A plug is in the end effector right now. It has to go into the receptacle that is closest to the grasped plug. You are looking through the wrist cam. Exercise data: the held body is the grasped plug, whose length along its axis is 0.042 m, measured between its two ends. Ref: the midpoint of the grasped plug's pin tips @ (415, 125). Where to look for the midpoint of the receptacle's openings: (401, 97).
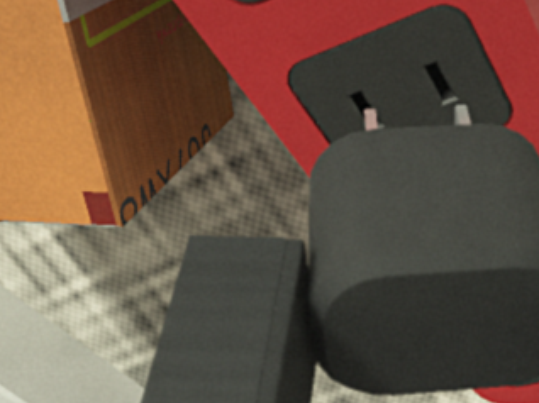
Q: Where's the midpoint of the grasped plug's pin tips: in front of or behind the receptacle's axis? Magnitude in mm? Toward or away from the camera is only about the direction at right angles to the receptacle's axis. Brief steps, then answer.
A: Leading end at (415, 125), receptacle at (401, 97)
Gap along the axis ≈ 10.6 mm
Pushed straight in, it lands at (418, 81)
Its miss has a component of 18.0 px toward the viewer
Scale that way ≈ 5.51 px/mm
Offset = 18.0 / 5.51 = 3.3 mm
Answer: 3.3 mm in front
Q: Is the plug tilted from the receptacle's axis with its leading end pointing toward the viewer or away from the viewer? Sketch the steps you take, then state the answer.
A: If it were straight, the plug would be seen about 38° from end-on
It's seen about 32° from end-on
Its tail end leans 38 - 32 = 6° toward the viewer, so its leading end points away from the viewer
Answer: away
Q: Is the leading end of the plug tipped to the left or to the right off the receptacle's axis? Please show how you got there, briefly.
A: Leading end at (415, 125)
30 mm back along its center line: (438, 262)
If it were straight, that would be at (405, 282)
The difference has a component of 30.1 px to the right
At about 8.45 px/mm, that's 30.1 / 8.45 = 3.6 mm
Its tail end leans asin(3.6 / 30) = 7° that way, so its leading end points to the left
Answer: left
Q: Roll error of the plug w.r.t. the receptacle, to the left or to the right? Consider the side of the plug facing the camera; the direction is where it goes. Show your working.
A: Across its leading end, its midline runs from (365, 127) to (465, 123)
Matched to the receptacle, that would run from (371, 146) to (460, 104)
So it's rolled about 26° to the right
Answer: right
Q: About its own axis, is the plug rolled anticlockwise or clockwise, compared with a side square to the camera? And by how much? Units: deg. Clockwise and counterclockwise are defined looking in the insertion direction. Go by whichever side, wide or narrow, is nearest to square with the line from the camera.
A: 7 degrees clockwise
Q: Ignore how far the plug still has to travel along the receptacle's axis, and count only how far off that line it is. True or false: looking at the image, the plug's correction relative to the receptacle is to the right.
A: False
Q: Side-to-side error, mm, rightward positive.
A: 2.3 mm
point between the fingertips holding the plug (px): (444, 294)
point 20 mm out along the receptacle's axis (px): (394, 185)
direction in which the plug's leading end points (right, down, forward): [-0.12, -0.69, 0.72]
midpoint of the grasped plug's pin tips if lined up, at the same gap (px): (398, 142)
